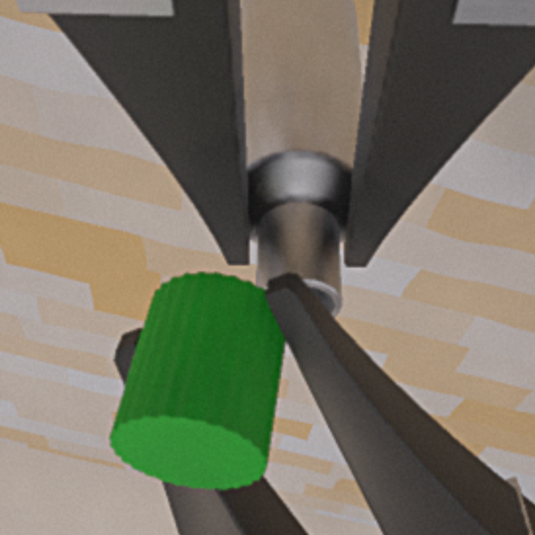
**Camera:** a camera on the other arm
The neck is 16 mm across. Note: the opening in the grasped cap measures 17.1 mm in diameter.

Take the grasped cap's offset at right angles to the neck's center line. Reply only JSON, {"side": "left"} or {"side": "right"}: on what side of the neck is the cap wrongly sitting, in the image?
{"side": "left"}
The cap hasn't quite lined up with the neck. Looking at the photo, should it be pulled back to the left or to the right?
It should be pulled back to the right.
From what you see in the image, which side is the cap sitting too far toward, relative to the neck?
The left
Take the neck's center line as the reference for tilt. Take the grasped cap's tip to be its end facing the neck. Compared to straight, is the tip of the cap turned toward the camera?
No
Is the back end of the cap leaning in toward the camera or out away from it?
toward
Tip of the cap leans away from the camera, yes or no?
Yes
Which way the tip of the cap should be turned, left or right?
It should be turned to the left.
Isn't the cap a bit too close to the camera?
Yes
